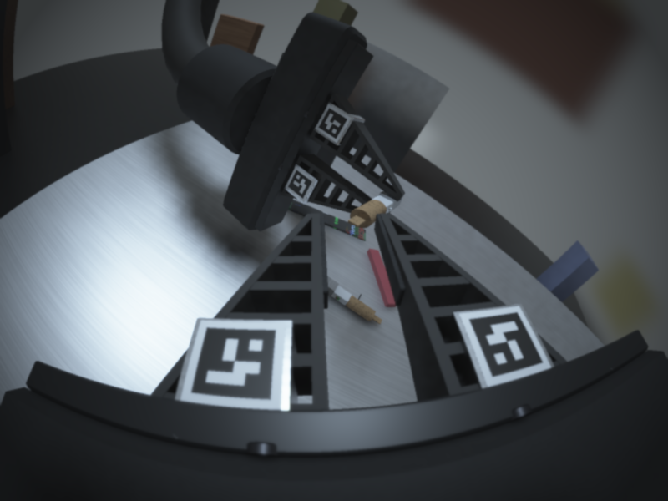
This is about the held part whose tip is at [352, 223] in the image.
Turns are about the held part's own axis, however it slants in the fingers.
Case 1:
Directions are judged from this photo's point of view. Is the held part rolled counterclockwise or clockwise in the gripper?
counterclockwise
